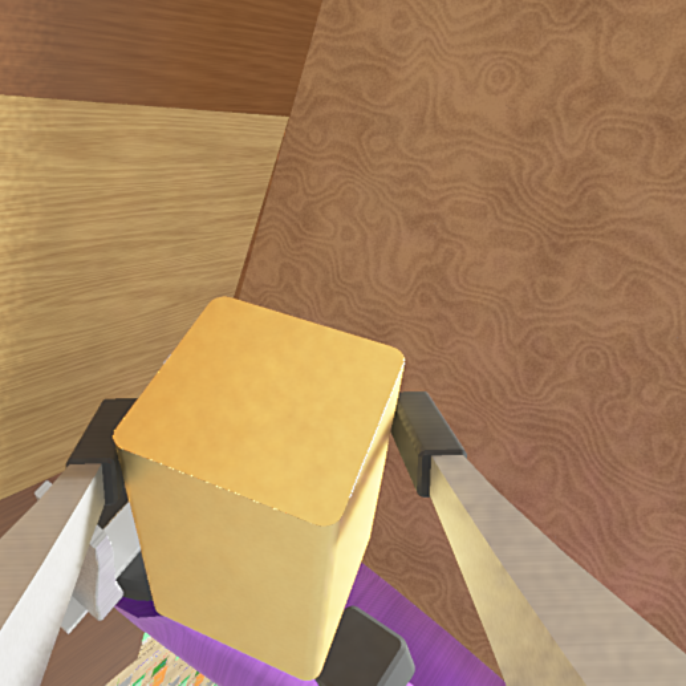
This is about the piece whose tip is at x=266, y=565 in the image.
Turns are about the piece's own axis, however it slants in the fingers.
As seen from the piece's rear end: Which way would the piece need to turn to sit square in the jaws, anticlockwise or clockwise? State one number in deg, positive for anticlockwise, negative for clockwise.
25
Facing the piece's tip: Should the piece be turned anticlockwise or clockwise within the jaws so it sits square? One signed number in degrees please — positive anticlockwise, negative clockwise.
-25
